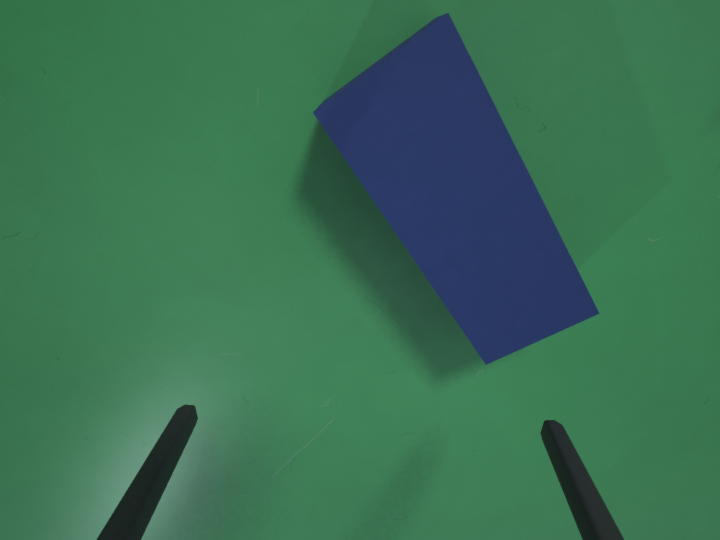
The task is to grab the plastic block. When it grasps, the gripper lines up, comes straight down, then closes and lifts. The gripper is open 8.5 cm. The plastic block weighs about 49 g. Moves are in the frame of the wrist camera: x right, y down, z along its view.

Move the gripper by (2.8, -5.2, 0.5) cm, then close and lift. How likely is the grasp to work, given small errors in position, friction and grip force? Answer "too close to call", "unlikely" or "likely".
likely
